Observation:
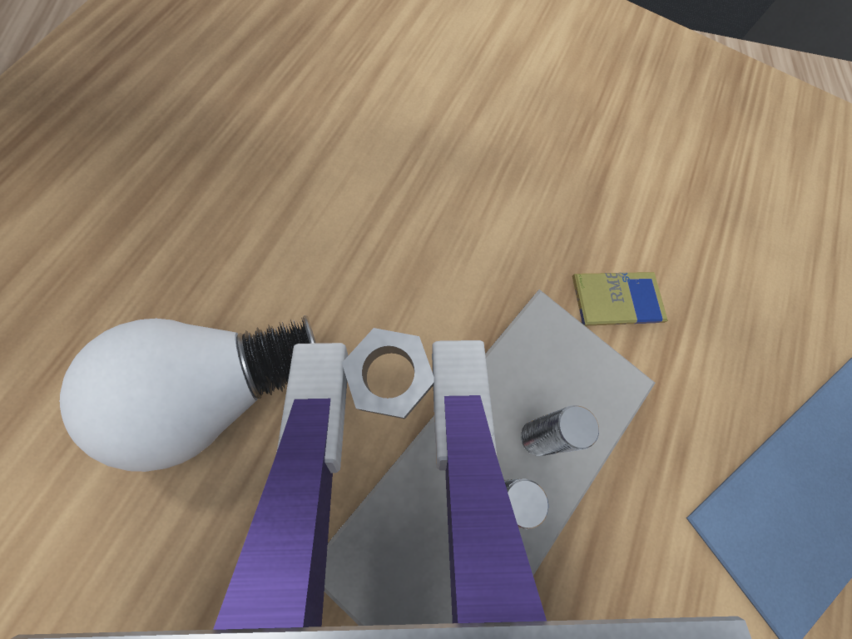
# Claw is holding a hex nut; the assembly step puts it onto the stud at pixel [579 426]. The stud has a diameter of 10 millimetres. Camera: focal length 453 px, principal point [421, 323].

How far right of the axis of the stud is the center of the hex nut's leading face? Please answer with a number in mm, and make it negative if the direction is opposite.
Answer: -42.5
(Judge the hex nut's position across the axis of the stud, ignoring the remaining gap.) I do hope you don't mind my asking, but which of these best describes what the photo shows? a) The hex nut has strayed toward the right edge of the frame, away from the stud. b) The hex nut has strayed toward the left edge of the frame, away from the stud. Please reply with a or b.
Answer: b
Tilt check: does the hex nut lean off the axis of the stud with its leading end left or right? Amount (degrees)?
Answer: right, 7.4 deg
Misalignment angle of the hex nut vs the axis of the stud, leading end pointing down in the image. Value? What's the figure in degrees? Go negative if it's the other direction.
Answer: -5.7
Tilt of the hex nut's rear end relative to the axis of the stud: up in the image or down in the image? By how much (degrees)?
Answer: down, 5.7 deg
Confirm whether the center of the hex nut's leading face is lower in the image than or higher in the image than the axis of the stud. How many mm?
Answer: higher, 9.3 mm
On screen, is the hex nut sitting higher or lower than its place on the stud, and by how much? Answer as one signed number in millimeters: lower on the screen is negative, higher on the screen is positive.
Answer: +9.3 mm
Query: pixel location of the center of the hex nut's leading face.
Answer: [390, 377]
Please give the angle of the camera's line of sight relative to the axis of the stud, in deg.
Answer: 27.4 deg
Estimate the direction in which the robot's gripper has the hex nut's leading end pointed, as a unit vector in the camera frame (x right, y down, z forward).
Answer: [-0.01, 0.24, 0.97]
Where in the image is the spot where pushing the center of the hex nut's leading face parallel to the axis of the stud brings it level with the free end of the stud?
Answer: [389, 380]
